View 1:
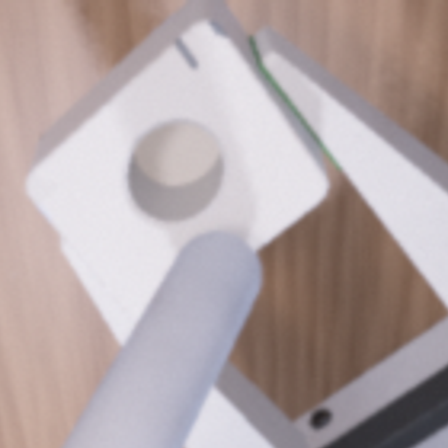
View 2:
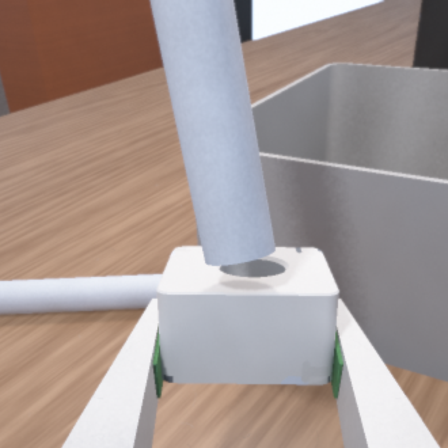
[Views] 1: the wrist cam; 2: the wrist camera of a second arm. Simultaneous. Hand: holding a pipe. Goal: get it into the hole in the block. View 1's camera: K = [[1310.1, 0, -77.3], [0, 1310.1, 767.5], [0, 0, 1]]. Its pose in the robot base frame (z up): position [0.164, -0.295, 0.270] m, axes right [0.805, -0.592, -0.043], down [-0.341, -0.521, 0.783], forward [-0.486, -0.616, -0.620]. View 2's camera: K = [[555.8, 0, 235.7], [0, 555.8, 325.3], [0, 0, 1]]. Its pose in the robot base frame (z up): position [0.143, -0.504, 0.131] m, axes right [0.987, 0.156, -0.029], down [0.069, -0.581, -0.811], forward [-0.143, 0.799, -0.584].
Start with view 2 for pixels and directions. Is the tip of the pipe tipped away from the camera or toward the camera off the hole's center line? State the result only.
Toward

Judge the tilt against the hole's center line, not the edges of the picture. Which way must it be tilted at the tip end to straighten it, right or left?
left

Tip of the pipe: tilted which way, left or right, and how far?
11.1° to the right

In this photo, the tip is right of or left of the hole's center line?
Left

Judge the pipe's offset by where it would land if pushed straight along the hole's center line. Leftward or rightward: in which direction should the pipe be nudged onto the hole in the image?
Rightward

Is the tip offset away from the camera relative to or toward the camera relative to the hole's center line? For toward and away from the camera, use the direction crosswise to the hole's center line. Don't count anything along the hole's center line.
Toward

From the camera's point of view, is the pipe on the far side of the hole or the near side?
The near side

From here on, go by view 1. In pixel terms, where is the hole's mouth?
(174, 175)

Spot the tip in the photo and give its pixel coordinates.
(216, 275)

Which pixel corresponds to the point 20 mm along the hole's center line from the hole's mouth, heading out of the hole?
(171, 221)

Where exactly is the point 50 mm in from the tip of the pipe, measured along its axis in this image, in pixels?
(132, 432)

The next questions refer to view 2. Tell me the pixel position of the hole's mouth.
(252, 265)

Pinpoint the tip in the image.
(240, 256)

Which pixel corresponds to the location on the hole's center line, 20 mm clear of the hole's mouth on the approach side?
(254, 174)

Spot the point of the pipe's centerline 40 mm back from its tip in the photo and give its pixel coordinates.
(197, 32)

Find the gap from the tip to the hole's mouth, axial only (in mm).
7 mm

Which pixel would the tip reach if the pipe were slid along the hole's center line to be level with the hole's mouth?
(240, 288)

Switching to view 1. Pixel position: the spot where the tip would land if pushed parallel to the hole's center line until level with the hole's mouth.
(216, 259)
